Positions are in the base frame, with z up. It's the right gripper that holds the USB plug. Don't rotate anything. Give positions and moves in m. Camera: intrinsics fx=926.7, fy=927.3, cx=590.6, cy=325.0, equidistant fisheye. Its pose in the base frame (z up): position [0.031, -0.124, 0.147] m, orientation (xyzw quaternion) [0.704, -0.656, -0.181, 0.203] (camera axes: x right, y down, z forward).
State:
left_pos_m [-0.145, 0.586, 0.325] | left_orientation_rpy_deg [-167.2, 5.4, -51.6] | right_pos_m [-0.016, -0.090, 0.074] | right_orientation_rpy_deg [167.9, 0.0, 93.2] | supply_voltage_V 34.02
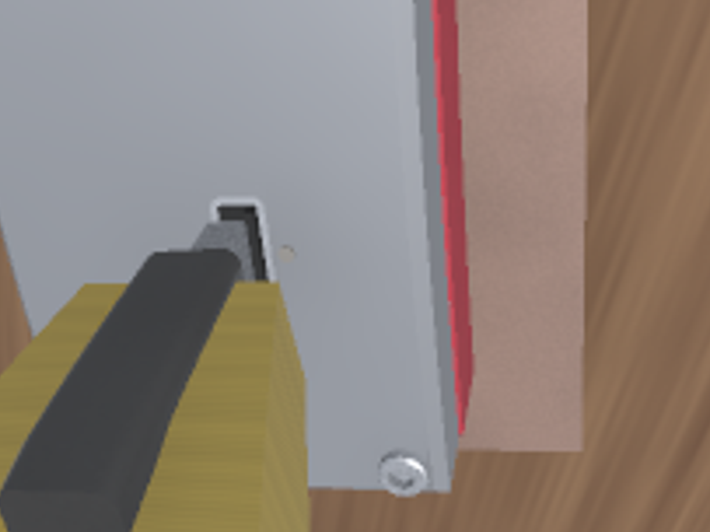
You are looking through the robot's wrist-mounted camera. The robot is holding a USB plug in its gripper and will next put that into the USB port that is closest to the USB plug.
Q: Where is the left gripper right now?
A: [-0.145, 0.586, 0.325]
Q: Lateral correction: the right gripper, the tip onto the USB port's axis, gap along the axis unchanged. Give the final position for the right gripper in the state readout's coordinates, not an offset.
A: [-0.016, -0.090, 0.074]
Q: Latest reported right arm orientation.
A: [167.9, 0.0, 93.2]
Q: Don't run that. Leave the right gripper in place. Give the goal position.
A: [-0.016, -0.090, 0.074]
